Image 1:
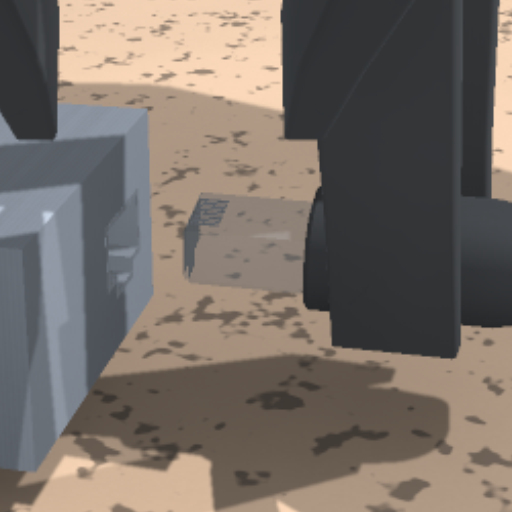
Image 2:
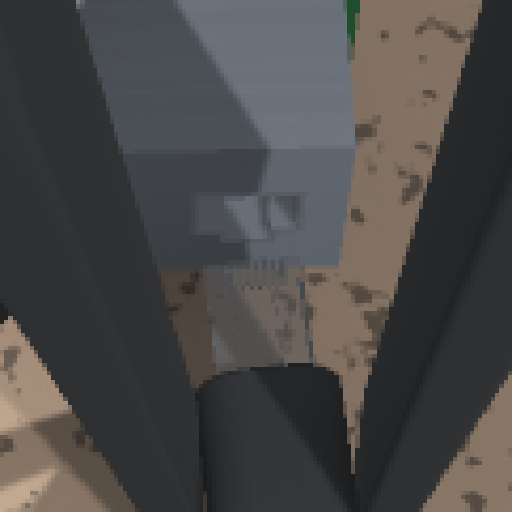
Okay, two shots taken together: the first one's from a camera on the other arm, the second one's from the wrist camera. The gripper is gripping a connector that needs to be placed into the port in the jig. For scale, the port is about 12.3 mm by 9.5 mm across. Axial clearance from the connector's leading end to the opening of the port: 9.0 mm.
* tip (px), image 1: (191, 234)
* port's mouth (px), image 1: (123, 239)
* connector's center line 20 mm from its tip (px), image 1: (352, 249)
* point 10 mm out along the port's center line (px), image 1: (199, 246)
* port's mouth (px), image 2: (248, 213)
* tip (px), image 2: (252, 272)
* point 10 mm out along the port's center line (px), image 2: (252, 285)
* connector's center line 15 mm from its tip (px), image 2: (266, 387)
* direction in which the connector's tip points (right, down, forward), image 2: [-0.12, -0.96, 0.26]
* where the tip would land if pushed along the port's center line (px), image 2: (248, 206)
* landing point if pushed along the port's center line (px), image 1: (122, 228)

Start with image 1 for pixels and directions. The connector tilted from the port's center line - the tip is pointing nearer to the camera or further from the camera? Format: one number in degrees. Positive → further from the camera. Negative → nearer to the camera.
-4

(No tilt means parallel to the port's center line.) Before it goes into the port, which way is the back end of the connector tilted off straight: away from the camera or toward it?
The back end is tilted 4° away from the camera.

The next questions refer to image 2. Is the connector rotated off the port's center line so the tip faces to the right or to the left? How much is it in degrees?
4° left

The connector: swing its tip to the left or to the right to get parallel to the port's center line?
right
